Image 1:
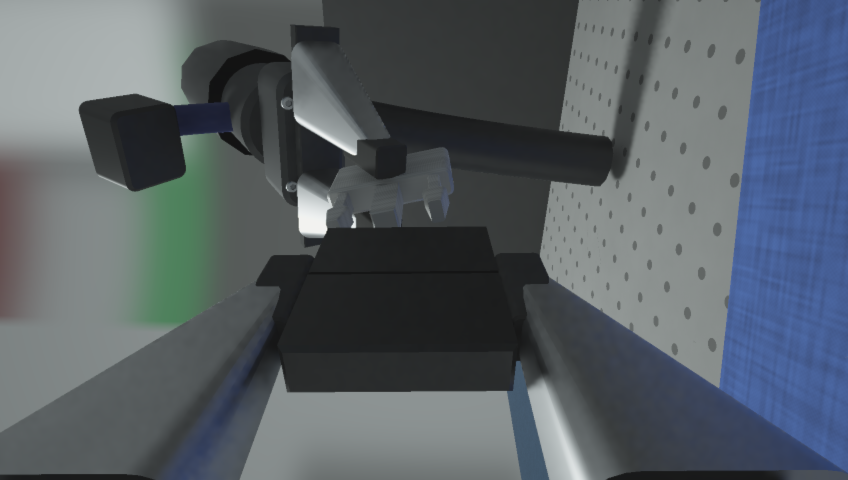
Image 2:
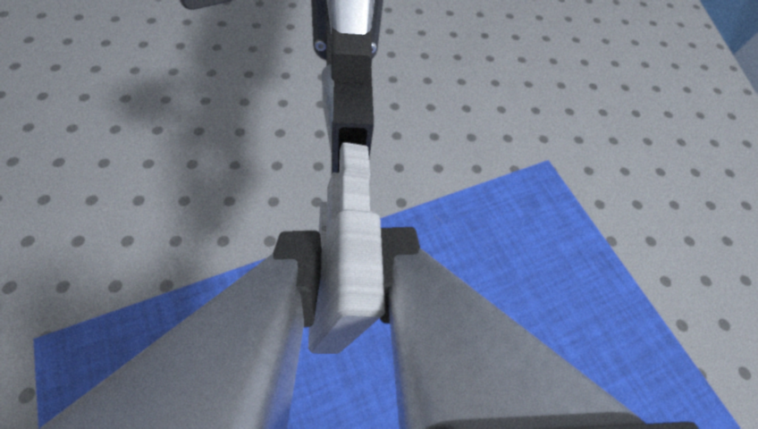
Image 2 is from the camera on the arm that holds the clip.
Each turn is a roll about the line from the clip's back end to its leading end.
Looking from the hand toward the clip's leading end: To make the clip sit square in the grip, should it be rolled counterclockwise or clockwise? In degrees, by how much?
counterclockwise, 17.0°
